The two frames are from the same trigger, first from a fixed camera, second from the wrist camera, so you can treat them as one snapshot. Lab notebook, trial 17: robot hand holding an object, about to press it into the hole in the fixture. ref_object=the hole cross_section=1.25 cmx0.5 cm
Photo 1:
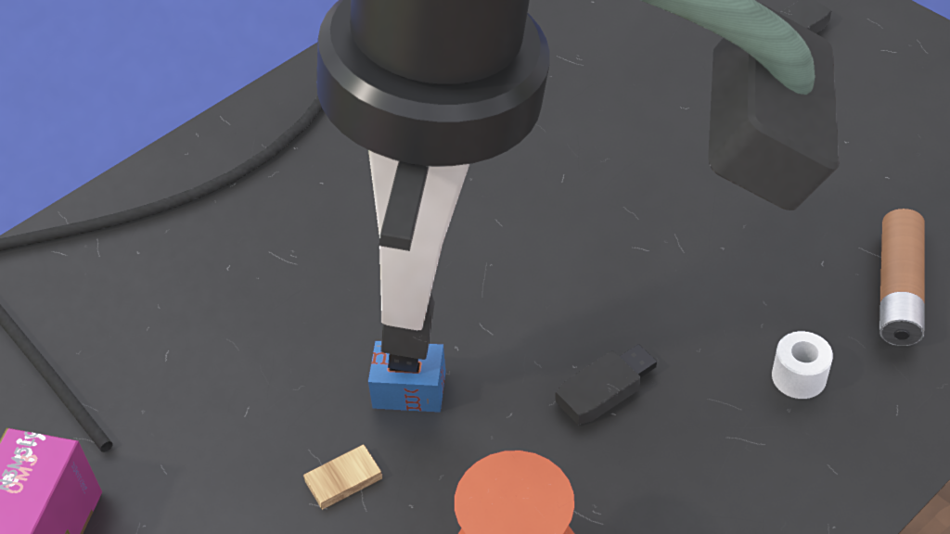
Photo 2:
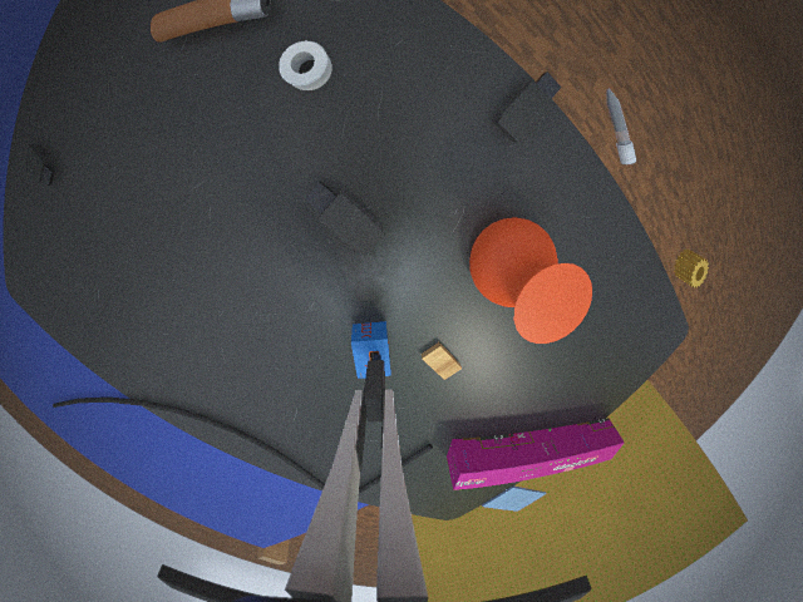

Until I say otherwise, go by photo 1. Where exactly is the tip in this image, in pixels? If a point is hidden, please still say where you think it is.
[402, 366]
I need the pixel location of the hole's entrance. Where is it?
[404, 366]
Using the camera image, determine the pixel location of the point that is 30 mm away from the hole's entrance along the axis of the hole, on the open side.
[398, 321]
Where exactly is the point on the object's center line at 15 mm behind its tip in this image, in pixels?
[405, 343]
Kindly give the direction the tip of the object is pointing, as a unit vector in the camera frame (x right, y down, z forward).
[-0.11, 0.68, 0.73]
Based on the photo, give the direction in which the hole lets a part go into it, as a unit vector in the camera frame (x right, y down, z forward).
[0.04, 0.65, 0.76]
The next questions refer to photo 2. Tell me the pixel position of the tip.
[377, 362]
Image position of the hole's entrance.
[374, 360]
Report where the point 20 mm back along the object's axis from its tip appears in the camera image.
[376, 381]
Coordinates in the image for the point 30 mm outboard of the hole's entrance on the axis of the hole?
[375, 395]
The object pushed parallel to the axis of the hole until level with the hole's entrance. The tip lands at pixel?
[377, 360]
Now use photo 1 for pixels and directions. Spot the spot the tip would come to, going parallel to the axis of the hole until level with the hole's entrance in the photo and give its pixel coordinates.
[403, 369]
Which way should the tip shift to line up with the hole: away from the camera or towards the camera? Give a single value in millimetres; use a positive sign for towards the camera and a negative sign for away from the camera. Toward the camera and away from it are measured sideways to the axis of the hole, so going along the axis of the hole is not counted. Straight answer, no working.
-2
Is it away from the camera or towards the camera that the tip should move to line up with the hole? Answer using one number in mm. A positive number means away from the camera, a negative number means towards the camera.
2
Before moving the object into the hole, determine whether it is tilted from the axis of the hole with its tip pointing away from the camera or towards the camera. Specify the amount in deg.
Towards, 1 degree
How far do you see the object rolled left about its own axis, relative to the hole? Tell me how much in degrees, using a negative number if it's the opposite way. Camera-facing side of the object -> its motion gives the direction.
2
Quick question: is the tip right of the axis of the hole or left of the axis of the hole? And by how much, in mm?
Left, 1 mm
